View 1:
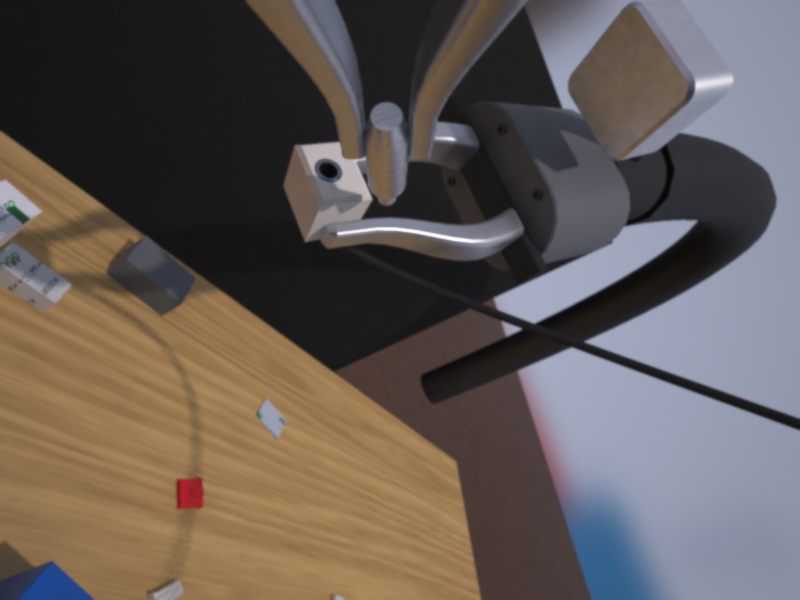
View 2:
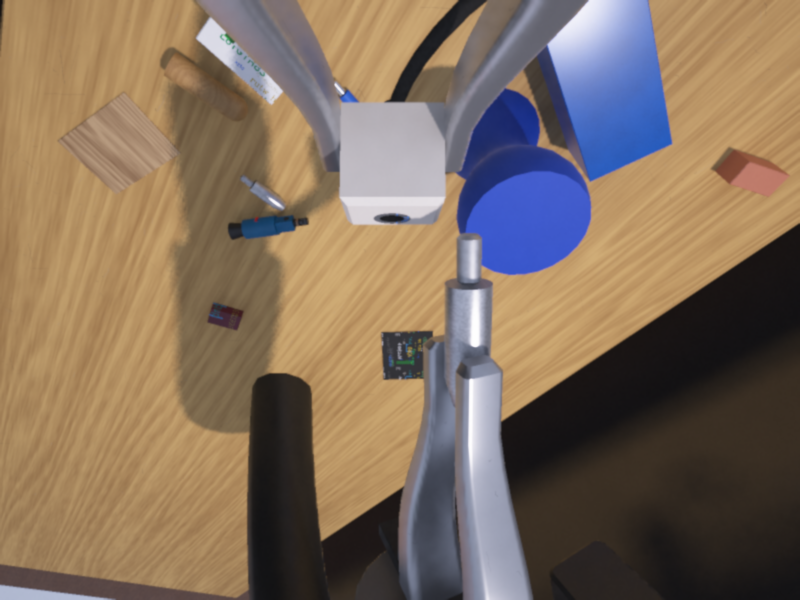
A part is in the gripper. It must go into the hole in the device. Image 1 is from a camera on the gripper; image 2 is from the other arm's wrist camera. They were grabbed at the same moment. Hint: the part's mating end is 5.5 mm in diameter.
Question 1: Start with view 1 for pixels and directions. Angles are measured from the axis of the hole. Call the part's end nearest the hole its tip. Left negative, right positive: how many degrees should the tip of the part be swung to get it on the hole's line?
-15°
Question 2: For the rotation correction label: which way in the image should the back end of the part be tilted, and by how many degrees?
Right, 15°
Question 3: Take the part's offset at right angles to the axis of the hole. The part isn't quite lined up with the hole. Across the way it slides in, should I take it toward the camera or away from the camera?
away
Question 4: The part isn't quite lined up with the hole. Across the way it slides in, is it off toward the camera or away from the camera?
toward
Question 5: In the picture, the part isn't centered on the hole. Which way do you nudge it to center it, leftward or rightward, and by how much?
Leftward, 19.8 mm
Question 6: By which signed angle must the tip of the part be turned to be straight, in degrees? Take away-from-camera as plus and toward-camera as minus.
-18°
